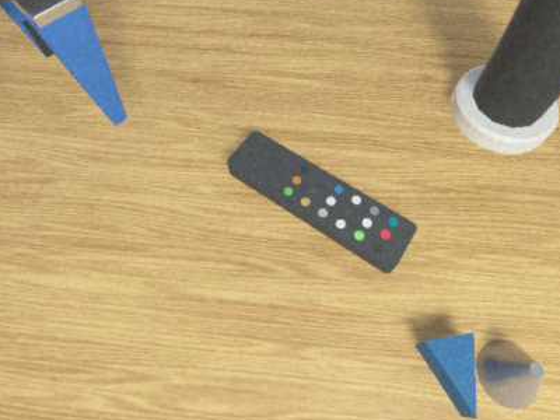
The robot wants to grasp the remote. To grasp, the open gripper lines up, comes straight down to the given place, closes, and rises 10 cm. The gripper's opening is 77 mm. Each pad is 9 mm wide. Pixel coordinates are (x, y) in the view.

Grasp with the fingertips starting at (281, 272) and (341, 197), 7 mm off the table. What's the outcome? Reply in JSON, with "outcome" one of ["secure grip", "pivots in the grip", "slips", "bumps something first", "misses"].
{"outcome": "bumps something first"}
